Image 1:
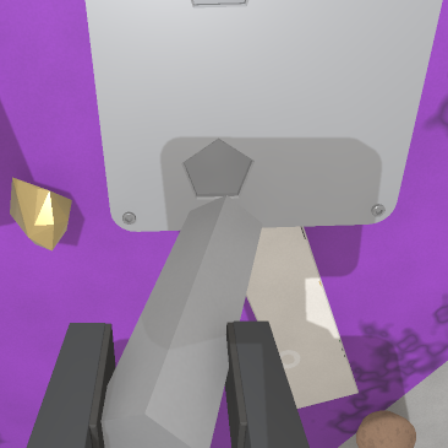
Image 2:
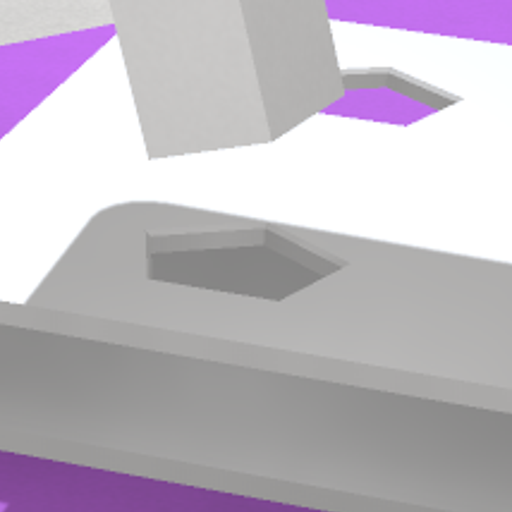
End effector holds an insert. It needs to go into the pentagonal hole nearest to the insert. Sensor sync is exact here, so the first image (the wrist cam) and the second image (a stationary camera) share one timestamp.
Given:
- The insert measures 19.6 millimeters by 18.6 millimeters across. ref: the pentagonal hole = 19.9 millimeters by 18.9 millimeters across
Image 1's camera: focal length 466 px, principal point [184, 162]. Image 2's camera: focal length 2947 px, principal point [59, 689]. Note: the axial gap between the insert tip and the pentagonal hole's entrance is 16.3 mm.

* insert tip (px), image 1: [225, 226]
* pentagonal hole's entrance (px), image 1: [218, 172]
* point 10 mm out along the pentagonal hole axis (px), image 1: [221, 191]
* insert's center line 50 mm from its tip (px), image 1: [166, 396]
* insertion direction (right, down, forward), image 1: [-0.02, -0.47, 0.88]
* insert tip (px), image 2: [236, 120]
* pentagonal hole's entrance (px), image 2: [237, 258]
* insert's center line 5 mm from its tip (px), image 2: [224, 68]
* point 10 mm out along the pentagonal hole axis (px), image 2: [245, 160]
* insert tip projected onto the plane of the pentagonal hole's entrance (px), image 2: [223, 284]
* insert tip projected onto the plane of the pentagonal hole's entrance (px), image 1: [219, 194]
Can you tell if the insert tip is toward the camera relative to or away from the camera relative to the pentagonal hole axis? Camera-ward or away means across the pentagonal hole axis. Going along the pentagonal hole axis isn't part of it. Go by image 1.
away
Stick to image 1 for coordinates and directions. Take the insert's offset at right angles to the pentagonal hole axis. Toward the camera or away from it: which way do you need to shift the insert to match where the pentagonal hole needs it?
Toward
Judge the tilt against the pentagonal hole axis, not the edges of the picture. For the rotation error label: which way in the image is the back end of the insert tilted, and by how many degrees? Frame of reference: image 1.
Left, 18°
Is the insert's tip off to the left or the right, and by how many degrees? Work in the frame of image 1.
The right, 18°
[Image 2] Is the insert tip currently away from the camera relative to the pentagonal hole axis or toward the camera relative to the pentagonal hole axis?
toward
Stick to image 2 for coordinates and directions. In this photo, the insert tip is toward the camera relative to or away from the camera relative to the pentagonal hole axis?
toward
